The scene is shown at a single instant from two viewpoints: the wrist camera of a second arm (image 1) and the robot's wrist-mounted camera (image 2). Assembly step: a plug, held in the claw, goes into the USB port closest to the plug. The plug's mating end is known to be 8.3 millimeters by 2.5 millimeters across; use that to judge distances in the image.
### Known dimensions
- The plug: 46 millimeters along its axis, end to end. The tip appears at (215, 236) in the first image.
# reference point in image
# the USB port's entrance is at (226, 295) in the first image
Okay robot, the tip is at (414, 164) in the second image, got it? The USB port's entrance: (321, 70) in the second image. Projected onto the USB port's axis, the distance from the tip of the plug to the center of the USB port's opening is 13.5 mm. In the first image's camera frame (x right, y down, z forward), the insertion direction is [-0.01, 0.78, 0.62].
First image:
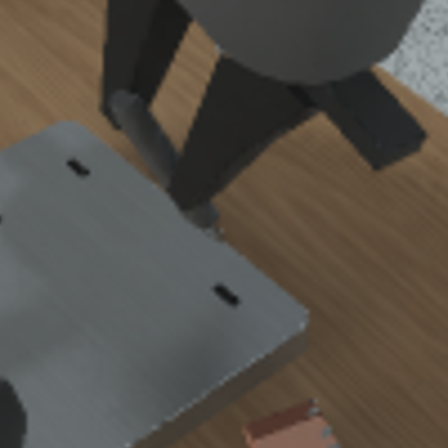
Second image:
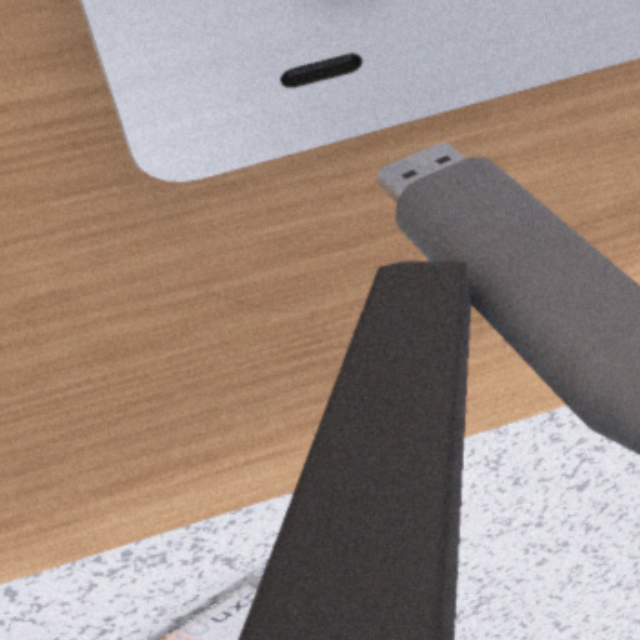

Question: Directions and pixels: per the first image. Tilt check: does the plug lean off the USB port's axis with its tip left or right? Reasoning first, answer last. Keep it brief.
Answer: Tip at (215, 236)
30 mm back along its center line: (155, 148)
If it were straight, that would be at (203, 137)
The difference has a component of 48.5 px left
At about 4.65 px/mm, that's 48.5 / 4.65 = 10.4 mm
Its rear end leans asin(10.4 / 30) = 20° that way, so its tip points right
Final answer: Right
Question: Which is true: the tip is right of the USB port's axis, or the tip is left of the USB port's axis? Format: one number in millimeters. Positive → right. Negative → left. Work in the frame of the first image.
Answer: -0.8
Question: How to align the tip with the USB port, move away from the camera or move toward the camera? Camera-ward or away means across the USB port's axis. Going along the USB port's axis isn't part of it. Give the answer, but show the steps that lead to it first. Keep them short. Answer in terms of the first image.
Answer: The first image: tip at (215, 236), USB port at (226, 295)
The second image: tip at (414, 164), USB port at (321, 70)
Let g be the gap along the axis, d the offset away from the first image's camera, and s the offset to the right in the first image
s ≈ -0.8 mm
In the first image it looks 13.9 mm out along the axis: 0.7 g + 0.72 d = 13.9
In the second image it looks 5.3 mm across the axis (right is positive): 0.77 d - 0.63 s = 5.3
Solving: g = 13.5 mm, d = 6.2 mm
Final answer: Toward
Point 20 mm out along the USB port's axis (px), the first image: (218, 233)
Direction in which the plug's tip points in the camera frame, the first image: [0.33, 0.70, 0.63]
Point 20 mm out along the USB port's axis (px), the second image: (371, 210)
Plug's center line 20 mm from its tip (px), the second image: (513, 257)
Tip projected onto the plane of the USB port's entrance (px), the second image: (378, 75)
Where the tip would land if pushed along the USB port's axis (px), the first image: (220, 277)
